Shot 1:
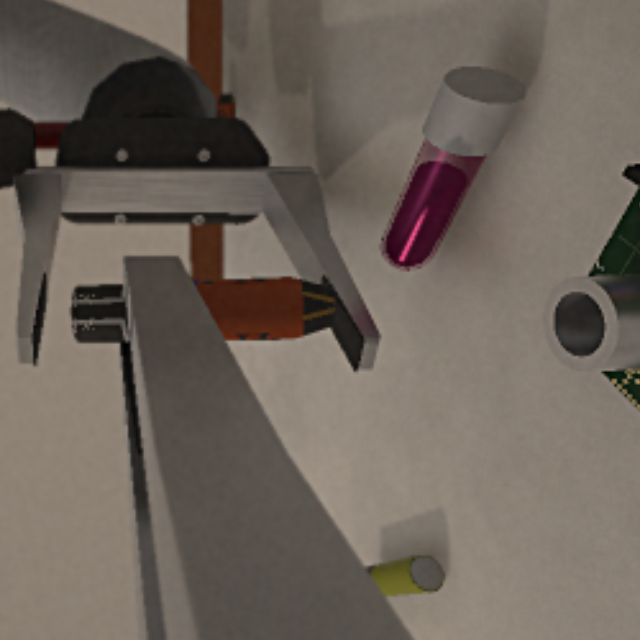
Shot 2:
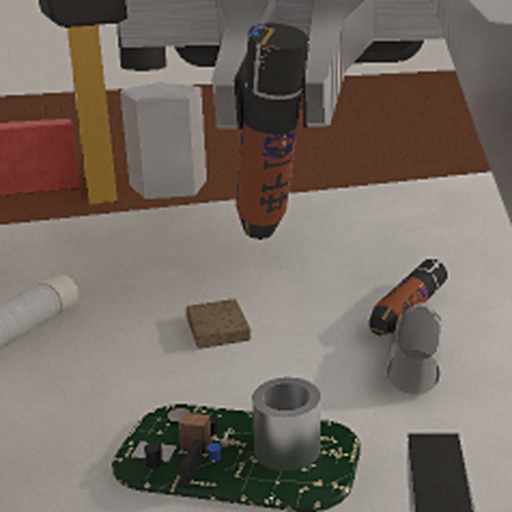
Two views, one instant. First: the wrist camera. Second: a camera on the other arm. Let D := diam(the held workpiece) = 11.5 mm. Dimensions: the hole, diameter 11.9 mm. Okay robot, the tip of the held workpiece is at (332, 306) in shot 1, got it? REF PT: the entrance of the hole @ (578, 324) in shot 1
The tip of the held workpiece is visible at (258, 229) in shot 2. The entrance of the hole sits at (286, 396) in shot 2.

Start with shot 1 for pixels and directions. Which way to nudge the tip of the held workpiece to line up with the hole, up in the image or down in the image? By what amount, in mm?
5.0 mm down

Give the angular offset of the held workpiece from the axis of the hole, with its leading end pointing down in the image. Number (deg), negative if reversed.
1

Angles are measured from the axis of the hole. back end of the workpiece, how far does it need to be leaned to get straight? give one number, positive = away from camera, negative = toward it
-17°

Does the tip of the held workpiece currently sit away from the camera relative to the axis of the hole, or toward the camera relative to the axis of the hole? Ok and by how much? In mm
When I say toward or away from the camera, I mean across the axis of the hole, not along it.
2.3 mm toward
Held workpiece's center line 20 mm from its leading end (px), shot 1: (218, 310)
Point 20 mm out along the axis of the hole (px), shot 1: (469, 328)
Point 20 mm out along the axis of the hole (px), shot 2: (285, 327)
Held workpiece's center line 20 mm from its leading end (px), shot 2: (266, 155)
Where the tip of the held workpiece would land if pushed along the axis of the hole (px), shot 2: (264, 398)
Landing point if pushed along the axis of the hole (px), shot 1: (585, 296)
